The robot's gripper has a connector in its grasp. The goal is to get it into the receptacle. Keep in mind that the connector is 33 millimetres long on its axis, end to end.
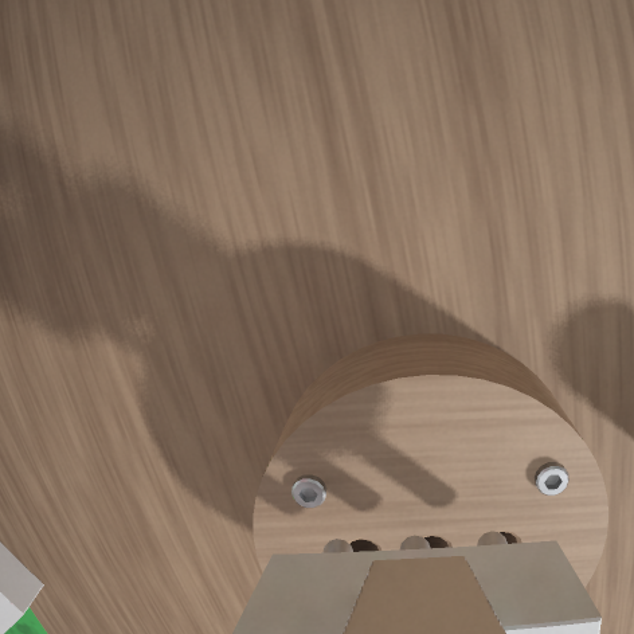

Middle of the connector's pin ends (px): [415, 549]
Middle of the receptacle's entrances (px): [432, 552]
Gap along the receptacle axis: 6.5 mm
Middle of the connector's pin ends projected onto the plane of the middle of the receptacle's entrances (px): [414, 525]

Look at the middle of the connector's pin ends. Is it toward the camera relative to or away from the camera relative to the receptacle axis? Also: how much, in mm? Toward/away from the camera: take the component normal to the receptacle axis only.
Toward, 5.9 mm

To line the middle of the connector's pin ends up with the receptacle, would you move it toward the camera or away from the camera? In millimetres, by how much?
Away, 5.9 mm

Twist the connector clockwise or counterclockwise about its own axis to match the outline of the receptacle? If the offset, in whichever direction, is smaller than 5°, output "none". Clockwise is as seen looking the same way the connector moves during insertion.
none

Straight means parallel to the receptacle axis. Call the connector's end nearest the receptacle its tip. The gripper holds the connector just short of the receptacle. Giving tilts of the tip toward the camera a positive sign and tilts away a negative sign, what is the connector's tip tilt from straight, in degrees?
-12°

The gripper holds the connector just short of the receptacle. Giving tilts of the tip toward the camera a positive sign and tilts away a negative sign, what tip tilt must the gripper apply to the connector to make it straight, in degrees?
+12°
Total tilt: 12°
